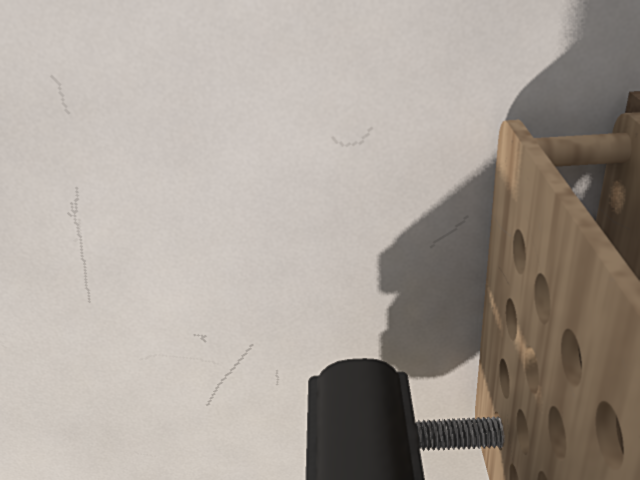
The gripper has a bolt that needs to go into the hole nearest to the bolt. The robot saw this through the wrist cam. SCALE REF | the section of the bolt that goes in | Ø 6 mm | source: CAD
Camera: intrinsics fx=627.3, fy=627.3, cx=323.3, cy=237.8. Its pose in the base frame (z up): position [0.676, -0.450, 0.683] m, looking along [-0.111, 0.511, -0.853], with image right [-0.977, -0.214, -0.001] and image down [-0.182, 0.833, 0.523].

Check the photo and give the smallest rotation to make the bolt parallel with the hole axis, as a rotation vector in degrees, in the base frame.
[0, 0, 0]
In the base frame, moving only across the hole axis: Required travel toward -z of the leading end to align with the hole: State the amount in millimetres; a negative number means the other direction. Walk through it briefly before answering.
Move toward the bottom of the picture ≈ -0.3 mm, along [-0.18, 0.63, 0.76]
Move away from the viewer ≈ 2.8 mm, along [-0.21, 0.73, -0.65]
z: -0.3 × 0.76 + 2.8 × -0.65 = -2.0 mm
So: 2.0
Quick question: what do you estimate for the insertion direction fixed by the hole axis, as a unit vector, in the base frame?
[-0.96, -0.28, 0.00]
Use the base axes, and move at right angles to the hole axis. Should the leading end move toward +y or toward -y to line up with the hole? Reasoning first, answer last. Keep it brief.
Move toward the bottom of the picture ≈ -0.3 mm, along [-0.18, 0.63, 0.76]
Move away from the viewer ≈ 2.8 mm, along [-0.21, 0.73, -0.65]
y: -0.3 × 0.63 + 2.8 × 0.73 = 1.9 mm
So: +y
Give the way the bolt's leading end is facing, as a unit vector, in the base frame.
[-0.96, -0.27, 0.00]
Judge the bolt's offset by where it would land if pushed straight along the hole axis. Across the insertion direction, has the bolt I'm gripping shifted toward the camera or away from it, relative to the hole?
It has shifted toward the camera.
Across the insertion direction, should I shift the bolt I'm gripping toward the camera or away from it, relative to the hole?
I should shift it away from the camera.
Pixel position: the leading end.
(500, 432)
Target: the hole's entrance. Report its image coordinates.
(498, 430)
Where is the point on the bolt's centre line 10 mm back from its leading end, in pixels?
(448, 434)
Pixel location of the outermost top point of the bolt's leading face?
(498, 416)
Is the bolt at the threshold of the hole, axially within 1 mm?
Yes
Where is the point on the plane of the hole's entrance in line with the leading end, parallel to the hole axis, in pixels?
(501, 431)
